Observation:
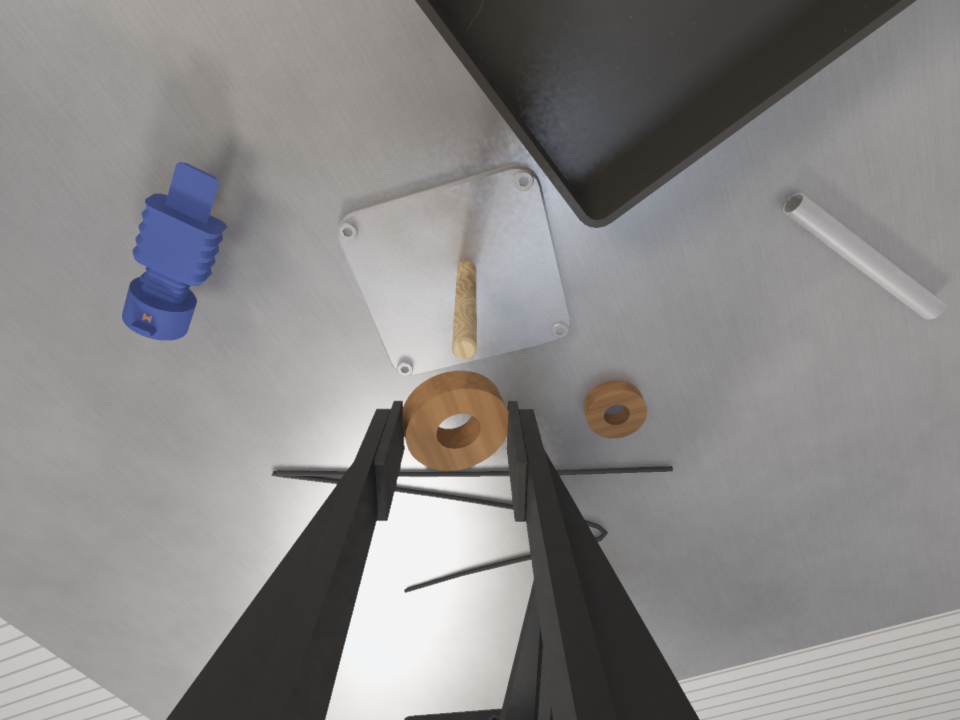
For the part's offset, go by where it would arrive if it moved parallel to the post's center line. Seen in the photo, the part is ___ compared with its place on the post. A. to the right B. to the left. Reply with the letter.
B
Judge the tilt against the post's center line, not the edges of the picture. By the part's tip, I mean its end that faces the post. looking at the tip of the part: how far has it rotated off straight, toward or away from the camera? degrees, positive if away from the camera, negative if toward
-3°
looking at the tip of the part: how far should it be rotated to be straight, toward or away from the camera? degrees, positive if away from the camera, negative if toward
+3°
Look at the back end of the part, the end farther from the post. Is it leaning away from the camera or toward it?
Away
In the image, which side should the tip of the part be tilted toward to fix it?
Right
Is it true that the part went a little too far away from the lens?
Yes
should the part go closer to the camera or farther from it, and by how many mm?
closer to the camera, 2.3 mm
